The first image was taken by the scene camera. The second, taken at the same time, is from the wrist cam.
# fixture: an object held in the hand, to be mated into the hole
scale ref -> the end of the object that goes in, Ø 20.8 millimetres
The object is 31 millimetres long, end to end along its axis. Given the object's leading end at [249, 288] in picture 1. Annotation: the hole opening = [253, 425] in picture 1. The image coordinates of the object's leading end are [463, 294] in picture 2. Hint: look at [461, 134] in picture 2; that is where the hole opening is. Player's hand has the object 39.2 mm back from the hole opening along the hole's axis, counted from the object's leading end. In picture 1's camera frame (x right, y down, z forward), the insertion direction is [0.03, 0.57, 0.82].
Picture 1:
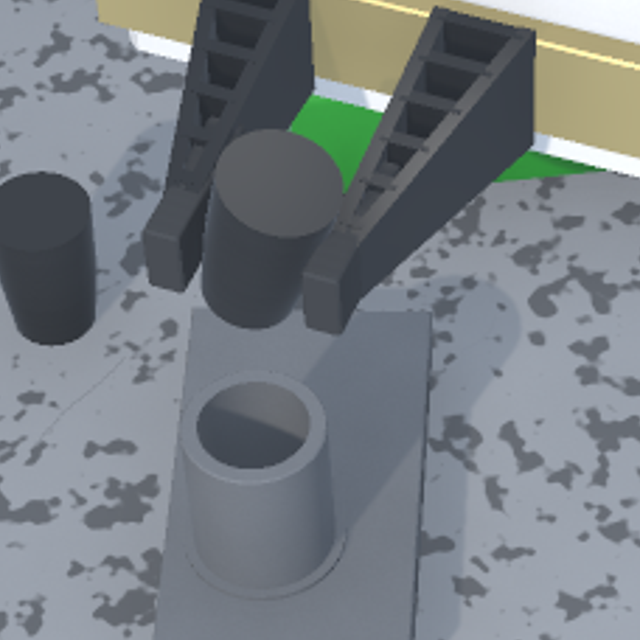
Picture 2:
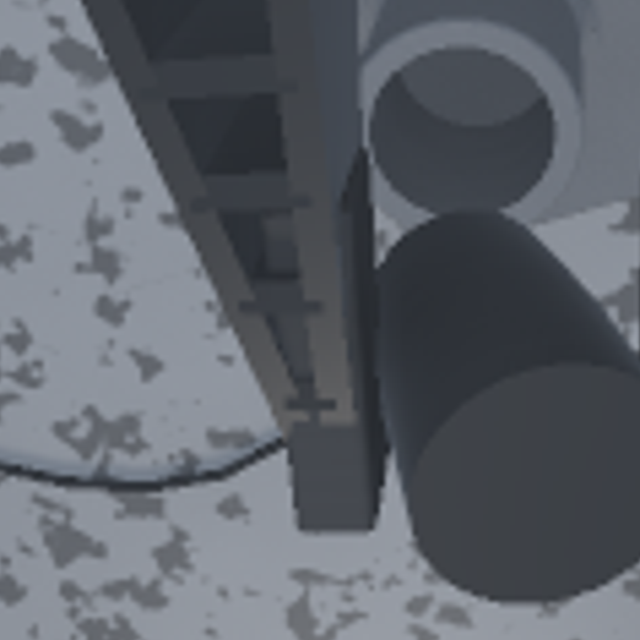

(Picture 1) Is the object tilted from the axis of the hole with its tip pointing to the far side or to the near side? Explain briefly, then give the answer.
Tip at [249, 288]
30 mm back along its center line: [278, 187]
If it were straight, that would be at [236, 166]
The difference has a component of 19.8 px to the near side
At about 4.29 px/mm, that's 19.8 / 4.29 = 4.6 mm
Its rear end leans asin(4.6 / 30) = 9° that way, so its tip points to the far side
So: Far side
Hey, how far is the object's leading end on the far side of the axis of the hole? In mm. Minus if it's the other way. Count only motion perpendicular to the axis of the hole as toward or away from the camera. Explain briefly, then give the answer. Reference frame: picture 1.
Picture 1: tip at [249, 288], hole at [253, 425]
Picture 2: tip at [463, 294], hole at [461, 134]
Let g be the gap along the axis, d the offset away from picture 1's camera, and s the offset to the right in picture 1
s ≈ 1.8 mm
In picture 1 it looks 23.9 mm out along the axis: 0.65 g + 0.76 d = 23.9
In picture 2 it looks 14.5 mm out along the axis: 0.36 g - 0.74 d - 0.57 s = 14.5
Solving: g = 39.1 mm, d = -2.0 mm
So: -2.0
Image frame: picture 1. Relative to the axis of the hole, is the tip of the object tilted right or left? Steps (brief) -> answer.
Tip at [249, 288]
30 mm back along its center line: [278, 187]
If it were straight, that would be at [236, 166]
The difference has a component of 39.4 px right
At about 5.95 px/mm, that's 39.4 / 5.95 = 6.6 mm
Its rear end leans asin(6.6 / 30) = 13° that way, so its tip points left
So: Left
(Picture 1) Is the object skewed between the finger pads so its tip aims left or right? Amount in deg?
15° left
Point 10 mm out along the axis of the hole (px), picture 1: [249, 389]
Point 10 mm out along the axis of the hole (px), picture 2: [456, 166]
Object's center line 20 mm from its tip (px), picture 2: [516, 410]
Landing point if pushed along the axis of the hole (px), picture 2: [483, 141]
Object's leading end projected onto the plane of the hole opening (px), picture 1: [263, 432]
